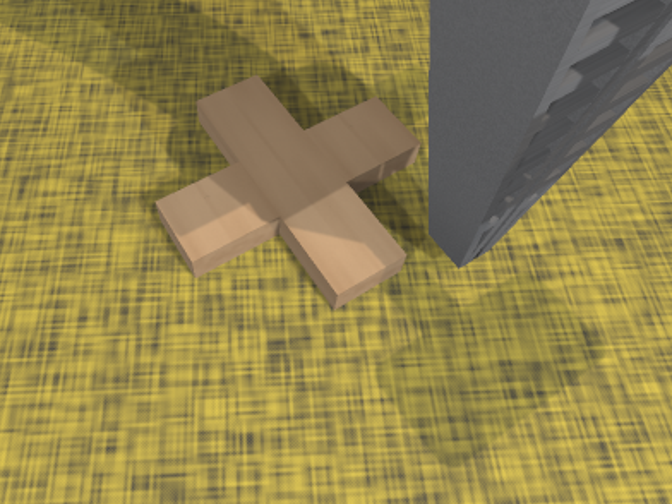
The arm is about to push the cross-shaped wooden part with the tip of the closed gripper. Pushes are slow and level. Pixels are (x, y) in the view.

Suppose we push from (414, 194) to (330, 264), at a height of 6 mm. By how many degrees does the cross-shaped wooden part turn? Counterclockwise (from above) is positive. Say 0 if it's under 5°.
-27
